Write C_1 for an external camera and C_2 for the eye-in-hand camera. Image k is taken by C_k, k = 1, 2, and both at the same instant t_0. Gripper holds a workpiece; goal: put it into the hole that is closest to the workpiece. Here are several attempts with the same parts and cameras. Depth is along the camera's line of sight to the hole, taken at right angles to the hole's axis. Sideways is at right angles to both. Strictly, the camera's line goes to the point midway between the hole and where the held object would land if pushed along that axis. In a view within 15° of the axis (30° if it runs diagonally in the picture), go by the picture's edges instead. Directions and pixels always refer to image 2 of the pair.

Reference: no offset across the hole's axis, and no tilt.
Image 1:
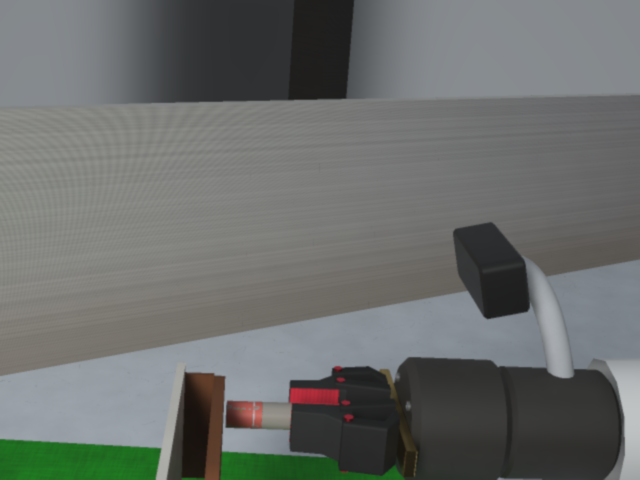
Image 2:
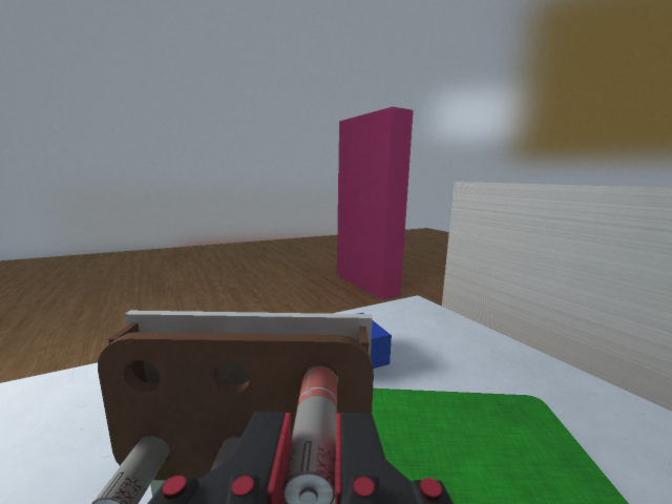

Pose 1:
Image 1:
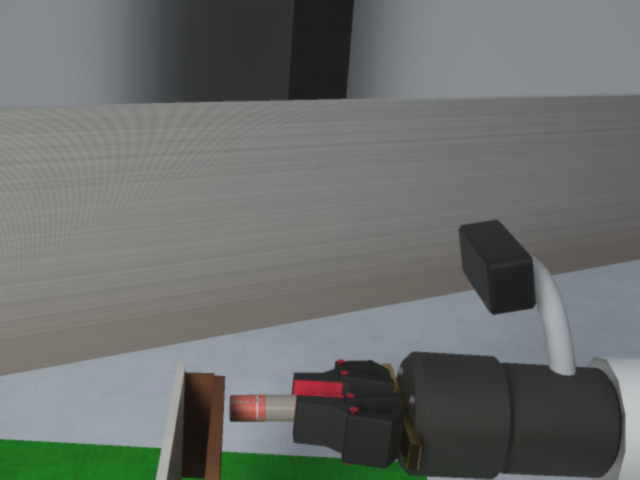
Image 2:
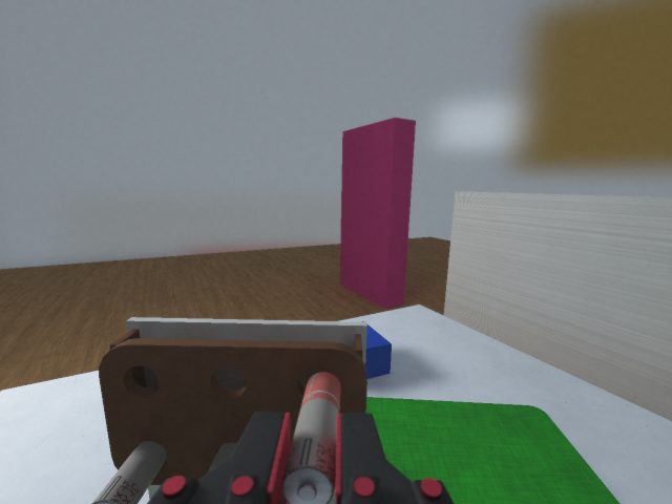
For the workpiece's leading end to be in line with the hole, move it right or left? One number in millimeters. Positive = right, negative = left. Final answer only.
-4
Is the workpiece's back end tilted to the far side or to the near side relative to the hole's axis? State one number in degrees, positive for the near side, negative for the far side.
3
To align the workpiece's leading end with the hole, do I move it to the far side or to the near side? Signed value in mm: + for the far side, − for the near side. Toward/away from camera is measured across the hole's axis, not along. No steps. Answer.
2
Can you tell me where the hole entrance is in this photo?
(314, 385)
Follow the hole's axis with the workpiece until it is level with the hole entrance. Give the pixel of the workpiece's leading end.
(324, 382)
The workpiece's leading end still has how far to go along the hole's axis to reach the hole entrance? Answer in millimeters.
3 mm

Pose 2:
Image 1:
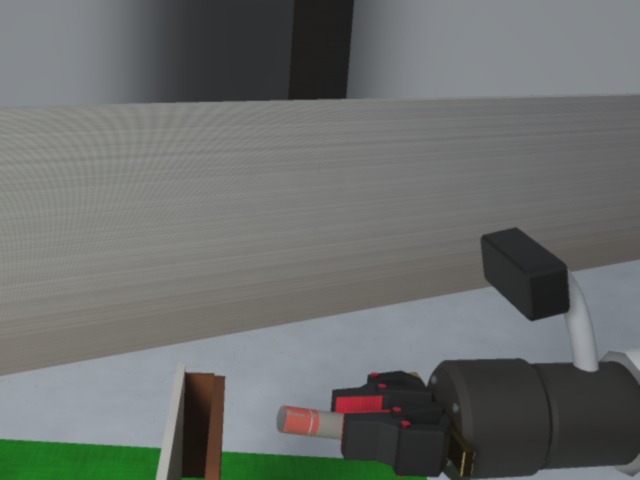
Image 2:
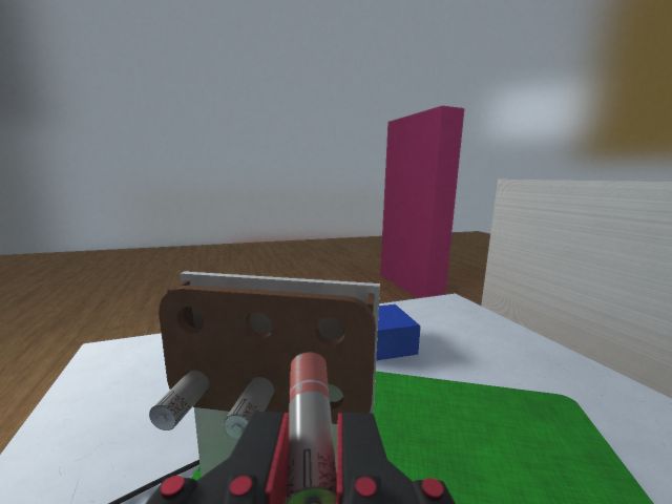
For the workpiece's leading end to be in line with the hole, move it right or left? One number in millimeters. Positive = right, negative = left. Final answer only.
3
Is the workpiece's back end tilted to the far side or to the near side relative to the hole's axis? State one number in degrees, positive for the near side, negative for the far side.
-8
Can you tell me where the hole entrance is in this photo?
(329, 331)
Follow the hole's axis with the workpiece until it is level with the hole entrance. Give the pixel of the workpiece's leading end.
(323, 331)
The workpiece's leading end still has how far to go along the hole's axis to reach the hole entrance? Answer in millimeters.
31 mm
